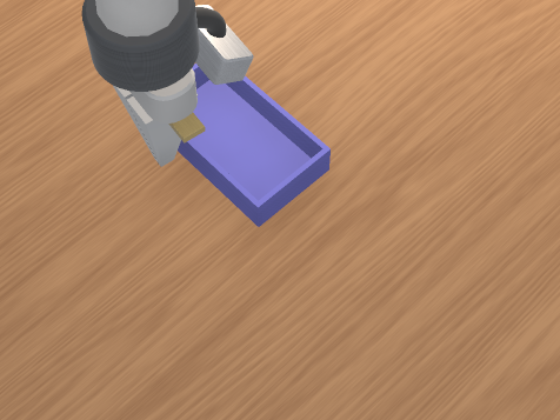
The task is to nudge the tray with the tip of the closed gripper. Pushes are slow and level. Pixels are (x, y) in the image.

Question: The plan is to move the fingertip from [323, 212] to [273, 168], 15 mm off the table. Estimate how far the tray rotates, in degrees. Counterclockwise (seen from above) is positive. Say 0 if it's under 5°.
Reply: 0
